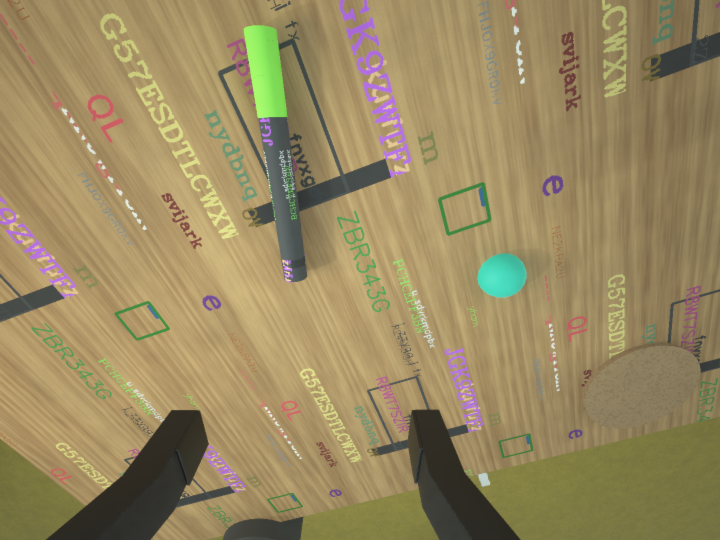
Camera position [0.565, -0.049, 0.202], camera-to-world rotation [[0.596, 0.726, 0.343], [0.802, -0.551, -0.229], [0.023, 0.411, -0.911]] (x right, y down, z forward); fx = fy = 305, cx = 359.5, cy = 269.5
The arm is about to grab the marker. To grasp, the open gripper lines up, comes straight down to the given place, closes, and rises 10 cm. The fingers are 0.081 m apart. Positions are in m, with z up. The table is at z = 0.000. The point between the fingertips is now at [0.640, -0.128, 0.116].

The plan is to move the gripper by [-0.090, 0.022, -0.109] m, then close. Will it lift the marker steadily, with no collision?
Yes

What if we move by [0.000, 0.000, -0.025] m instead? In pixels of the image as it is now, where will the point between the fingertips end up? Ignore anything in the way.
[315, 380]

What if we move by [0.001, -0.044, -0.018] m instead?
[245, 434]

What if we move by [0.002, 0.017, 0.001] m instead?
[345, 413]

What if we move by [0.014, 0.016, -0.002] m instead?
[361, 424]
